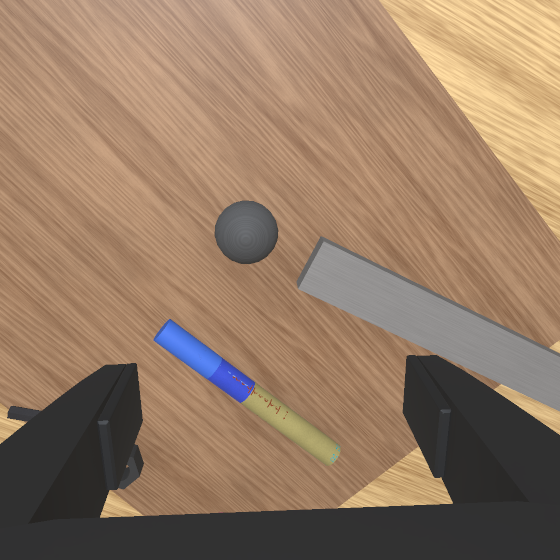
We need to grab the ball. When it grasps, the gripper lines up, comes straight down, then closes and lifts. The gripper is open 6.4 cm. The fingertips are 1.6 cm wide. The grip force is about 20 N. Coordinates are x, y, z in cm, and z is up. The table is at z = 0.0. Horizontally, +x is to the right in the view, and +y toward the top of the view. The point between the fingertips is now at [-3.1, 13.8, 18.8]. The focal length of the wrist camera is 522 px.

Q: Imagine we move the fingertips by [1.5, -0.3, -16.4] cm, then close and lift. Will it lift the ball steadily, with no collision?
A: No.

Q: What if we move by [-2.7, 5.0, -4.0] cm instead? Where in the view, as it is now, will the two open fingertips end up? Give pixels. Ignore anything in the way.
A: [58, 162] and [285, 159]

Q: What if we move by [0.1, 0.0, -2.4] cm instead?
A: [161, 349] and [385, 342]

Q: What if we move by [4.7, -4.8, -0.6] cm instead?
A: [327, 528] and [549, 519]

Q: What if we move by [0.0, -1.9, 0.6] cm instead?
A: [141, 474] and [404, 464]
